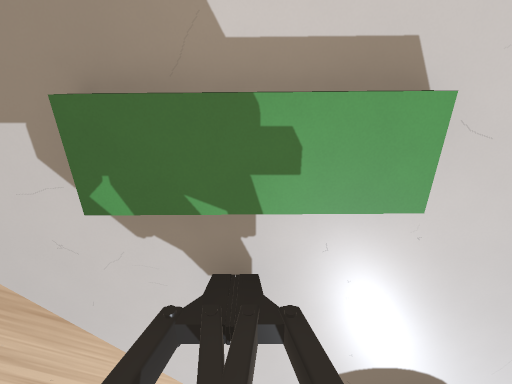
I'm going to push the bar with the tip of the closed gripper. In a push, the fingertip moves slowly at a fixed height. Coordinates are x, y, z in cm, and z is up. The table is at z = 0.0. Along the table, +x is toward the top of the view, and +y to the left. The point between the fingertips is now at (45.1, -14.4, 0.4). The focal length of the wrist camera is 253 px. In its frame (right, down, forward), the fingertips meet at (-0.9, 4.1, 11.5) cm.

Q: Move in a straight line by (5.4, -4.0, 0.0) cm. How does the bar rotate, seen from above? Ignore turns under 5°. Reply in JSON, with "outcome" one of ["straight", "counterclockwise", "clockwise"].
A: {"outcome": "counterclockwise"}
